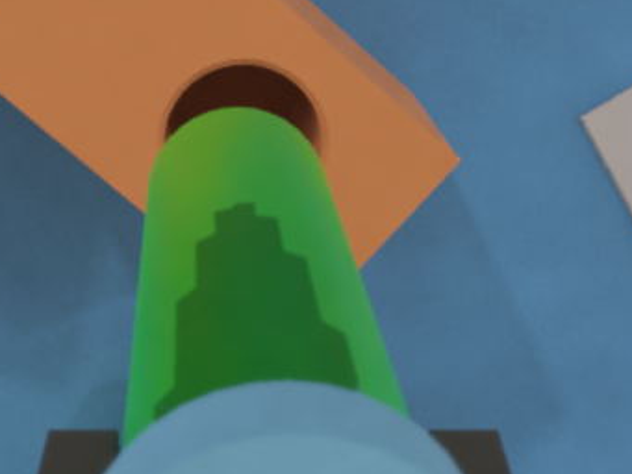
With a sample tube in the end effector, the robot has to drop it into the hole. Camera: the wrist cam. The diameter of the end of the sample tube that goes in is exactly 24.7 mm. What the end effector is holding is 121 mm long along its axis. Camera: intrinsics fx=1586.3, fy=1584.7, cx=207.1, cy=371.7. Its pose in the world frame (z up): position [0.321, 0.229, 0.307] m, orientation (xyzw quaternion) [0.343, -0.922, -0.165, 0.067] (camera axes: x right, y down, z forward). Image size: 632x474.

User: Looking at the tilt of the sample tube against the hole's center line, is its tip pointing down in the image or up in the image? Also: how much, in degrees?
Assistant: 0°
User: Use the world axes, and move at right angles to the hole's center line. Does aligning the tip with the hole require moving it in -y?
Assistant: Yes
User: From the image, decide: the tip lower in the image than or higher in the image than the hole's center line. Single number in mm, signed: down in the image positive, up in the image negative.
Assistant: -0.7
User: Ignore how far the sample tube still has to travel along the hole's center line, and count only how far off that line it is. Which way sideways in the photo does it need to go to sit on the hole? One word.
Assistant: right
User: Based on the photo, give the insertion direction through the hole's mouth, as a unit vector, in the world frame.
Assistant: [0.00, 0.00, -1.00]
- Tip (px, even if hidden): (236,194)
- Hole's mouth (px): (243,145)
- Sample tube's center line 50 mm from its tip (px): (250,307)
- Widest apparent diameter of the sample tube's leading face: 161 px
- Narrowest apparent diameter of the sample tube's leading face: 155 px
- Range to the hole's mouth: 25.5 cm
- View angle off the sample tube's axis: 14°
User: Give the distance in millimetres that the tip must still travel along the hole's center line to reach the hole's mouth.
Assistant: Can't tell exactly when looking along the axis: probably 18 to 45 mm. A side view would help.
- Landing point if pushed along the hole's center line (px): (230,140)
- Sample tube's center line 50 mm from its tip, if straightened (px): (250,307)
